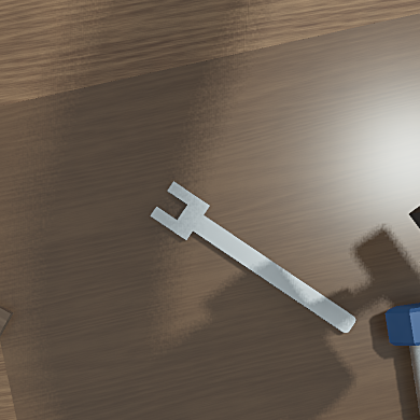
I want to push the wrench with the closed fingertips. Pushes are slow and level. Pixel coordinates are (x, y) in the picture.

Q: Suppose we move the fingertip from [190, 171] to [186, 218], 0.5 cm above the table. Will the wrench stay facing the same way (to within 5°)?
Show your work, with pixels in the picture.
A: In the picture, it goes mostly down.
The center of mass is at [247, 256].
The push's line passes left of the center of mass.
Pushing down, left of the center of mass, turns it counterclockwise.
Answer: No.
